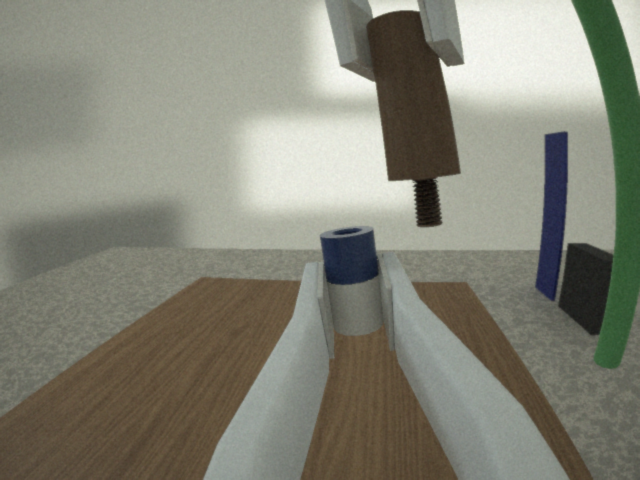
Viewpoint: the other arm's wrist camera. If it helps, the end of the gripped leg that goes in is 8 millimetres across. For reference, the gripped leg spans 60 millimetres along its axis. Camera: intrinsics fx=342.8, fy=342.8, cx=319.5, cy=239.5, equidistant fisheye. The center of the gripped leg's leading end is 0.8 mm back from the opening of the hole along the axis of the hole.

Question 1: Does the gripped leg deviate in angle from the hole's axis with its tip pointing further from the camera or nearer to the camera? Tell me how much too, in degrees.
0.0°
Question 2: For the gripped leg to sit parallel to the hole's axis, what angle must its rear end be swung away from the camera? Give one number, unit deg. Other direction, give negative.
0.0
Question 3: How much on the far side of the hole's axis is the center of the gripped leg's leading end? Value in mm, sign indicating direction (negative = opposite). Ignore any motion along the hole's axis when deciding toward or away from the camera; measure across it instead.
-9
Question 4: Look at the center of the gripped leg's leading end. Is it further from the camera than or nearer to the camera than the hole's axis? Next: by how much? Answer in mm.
nearer, 9 mm
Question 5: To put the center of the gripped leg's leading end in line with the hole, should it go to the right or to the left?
left
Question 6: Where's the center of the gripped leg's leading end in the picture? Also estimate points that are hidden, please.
[429, 224]
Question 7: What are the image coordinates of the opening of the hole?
[346, 231]
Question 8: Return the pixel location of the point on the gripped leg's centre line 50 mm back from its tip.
[404, 53]
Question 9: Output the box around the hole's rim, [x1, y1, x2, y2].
[333, 228, 359, 234]
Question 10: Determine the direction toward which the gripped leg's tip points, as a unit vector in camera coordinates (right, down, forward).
[0.15, 0.97, 0.19]
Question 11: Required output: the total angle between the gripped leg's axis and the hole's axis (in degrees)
0.0°
